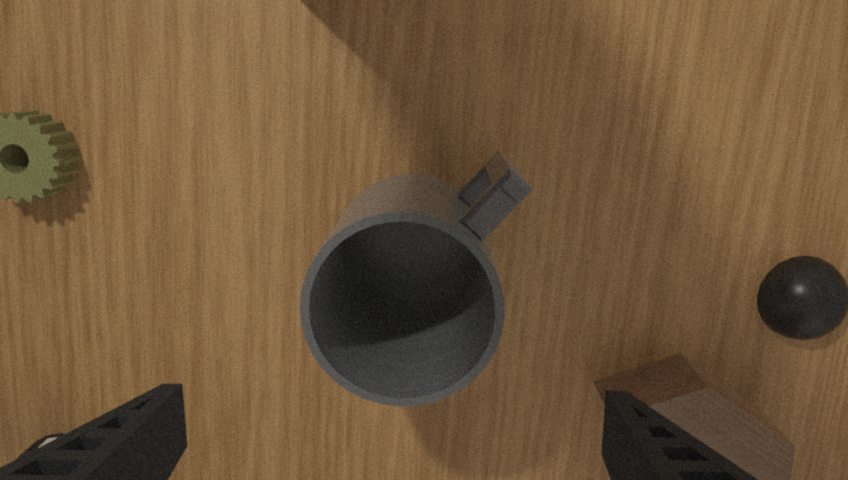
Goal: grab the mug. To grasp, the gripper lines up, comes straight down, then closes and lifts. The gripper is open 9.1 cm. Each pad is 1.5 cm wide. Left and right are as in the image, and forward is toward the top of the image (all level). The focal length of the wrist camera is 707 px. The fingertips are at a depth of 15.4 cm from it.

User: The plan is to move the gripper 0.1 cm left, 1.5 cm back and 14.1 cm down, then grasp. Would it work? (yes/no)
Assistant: yes

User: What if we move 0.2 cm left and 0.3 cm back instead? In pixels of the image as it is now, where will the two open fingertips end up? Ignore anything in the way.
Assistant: (178, 425) and (594, 432)

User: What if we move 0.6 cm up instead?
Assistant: (174, 429) and (609, 436)

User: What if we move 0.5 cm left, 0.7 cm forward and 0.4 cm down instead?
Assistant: (167, 377) and (578, 383)

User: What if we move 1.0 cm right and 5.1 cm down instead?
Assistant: (282, 330) and (599, 335)
